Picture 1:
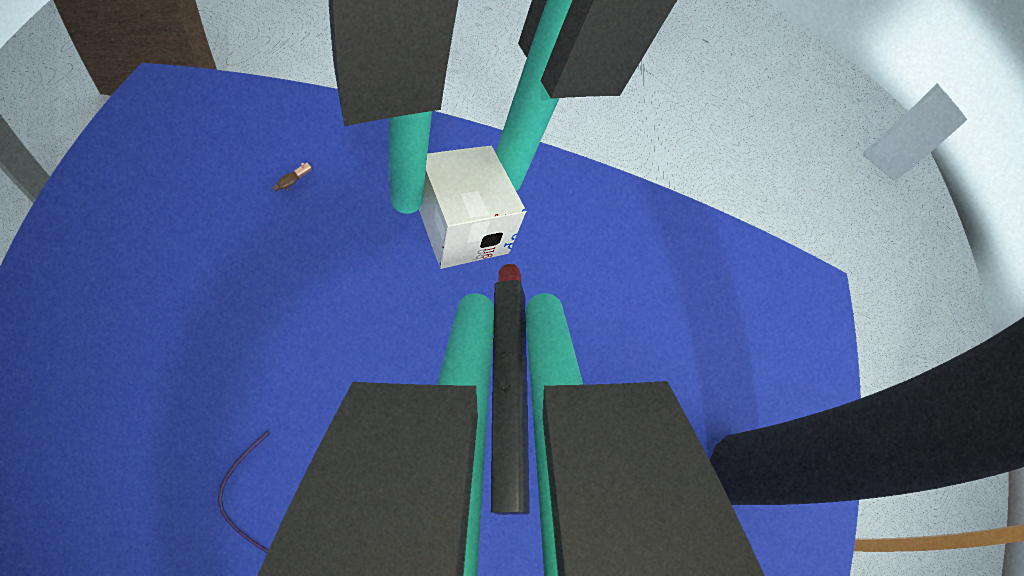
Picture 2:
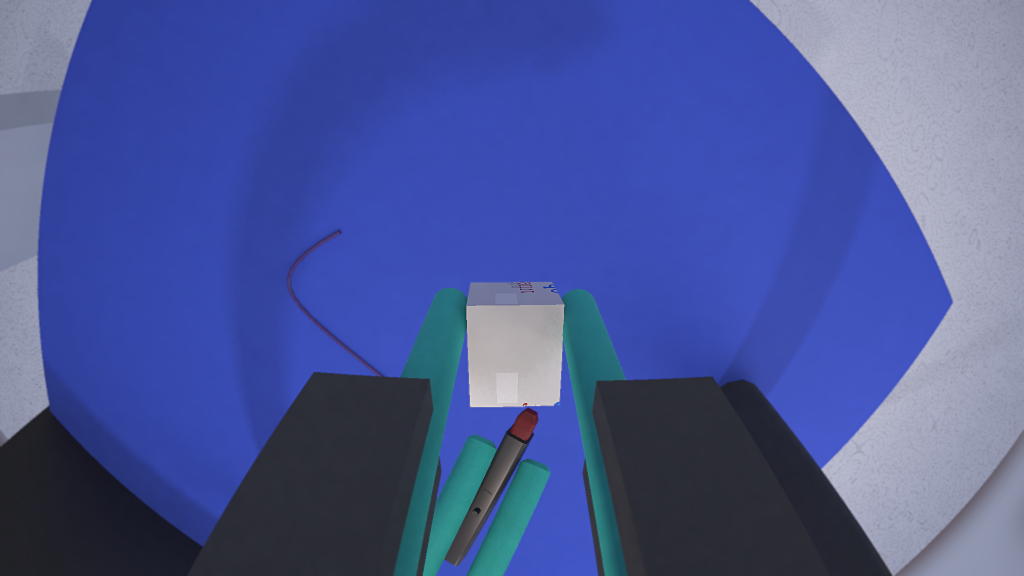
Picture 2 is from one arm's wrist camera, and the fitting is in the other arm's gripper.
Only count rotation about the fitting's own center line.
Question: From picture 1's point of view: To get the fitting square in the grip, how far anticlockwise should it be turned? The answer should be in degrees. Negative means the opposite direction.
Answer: -11
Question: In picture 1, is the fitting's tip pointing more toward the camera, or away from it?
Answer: Away
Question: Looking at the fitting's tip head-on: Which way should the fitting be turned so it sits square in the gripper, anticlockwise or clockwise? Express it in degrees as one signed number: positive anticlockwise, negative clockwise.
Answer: 11
